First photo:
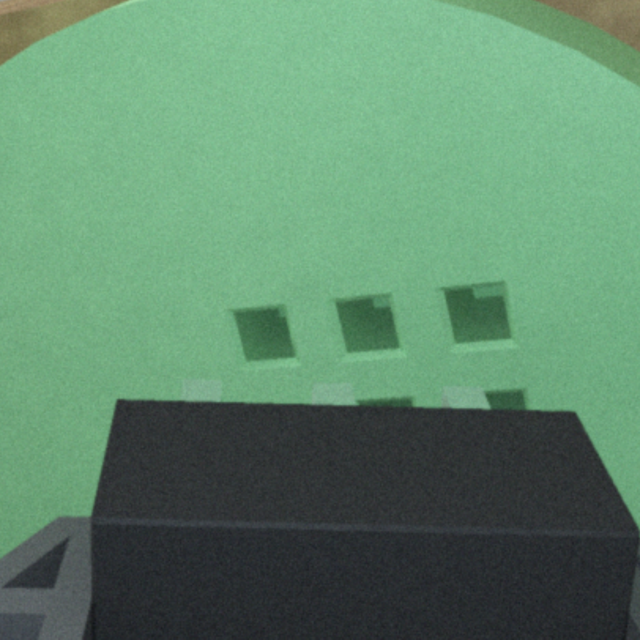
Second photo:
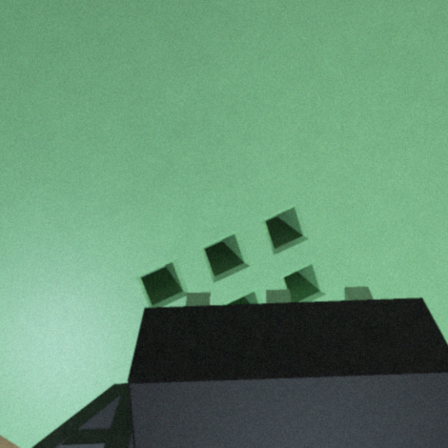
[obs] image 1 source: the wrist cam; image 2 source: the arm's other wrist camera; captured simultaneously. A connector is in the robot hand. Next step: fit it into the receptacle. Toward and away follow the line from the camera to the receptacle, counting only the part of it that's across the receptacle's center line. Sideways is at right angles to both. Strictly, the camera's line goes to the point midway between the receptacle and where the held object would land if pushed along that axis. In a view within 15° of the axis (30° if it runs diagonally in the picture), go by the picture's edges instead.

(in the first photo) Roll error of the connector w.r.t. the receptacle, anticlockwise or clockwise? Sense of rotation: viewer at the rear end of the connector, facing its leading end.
Clockwise
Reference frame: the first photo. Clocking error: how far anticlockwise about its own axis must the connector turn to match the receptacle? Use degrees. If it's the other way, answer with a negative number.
16
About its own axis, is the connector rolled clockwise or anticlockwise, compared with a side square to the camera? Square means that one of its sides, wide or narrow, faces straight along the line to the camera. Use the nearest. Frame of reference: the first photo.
Clockwise
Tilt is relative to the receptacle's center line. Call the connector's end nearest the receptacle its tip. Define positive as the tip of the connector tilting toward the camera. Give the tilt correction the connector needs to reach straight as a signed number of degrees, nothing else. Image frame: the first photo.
9
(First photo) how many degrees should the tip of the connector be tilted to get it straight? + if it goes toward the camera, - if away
+9°
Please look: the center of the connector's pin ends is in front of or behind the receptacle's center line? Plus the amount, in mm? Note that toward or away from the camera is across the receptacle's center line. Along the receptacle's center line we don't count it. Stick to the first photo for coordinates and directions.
0.7 mm in front
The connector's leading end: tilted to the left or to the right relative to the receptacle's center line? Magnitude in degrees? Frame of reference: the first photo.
17 degrees left
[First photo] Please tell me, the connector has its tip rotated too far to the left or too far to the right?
Too far to the left.
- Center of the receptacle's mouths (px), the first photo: [377, 379]
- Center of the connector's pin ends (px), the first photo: [328, 458]
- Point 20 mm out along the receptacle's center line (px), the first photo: [327, 473]
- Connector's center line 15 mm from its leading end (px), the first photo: [339, 550]
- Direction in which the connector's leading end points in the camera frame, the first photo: [0.00, -0.29, 0.96]
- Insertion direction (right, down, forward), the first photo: [0.33, -0.30, 0.90]
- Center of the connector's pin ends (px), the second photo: [278, 335]
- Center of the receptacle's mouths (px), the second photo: [235, 285]
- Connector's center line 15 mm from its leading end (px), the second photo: [285, 390]
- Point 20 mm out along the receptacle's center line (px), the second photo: [279, 333]
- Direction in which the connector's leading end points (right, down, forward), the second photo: [0.00, -0.29, 0.96]
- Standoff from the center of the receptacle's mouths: 18.8 mm
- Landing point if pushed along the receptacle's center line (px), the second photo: [237, 289]
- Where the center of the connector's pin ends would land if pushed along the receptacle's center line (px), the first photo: [375, 371]
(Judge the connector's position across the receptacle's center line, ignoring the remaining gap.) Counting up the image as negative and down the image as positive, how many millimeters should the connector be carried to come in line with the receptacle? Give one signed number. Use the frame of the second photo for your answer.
-0.9 mm
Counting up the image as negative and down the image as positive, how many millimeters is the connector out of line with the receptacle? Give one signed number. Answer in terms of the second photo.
+0.9 mm
